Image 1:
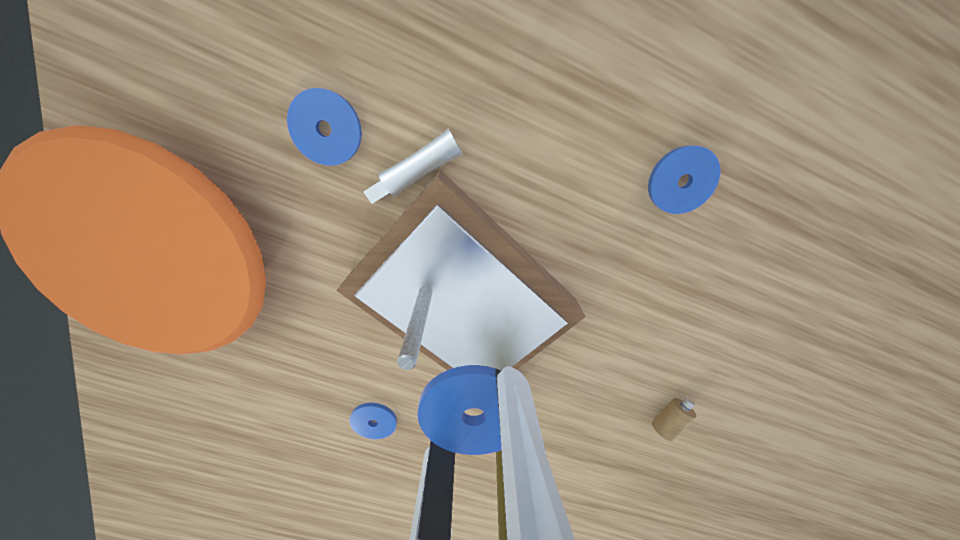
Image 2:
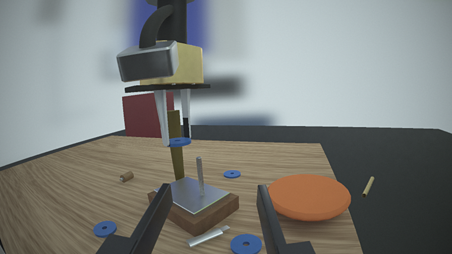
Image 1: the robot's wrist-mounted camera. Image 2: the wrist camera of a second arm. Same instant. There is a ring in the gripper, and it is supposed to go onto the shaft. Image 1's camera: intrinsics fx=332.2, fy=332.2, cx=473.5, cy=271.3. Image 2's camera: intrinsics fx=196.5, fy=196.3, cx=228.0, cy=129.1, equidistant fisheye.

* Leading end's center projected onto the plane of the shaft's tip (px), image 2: (179,157)

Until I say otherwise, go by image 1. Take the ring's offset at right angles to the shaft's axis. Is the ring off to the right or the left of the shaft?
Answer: It's off to the right.

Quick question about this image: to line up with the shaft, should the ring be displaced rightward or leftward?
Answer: It should be displaced leftward.
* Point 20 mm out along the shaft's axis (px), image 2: (197,142)
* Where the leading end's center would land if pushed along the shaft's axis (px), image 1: (474,365)
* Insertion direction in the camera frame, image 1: [0.00, -0.43, 0.90]
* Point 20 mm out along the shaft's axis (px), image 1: (395,405)
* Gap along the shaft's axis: 20.0 mm
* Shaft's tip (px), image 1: (406,363)
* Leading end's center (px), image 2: (177,143)
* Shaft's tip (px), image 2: (198,157)
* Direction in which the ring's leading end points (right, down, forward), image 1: [0.00, -0.43, 0.90]
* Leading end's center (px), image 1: (474,407)
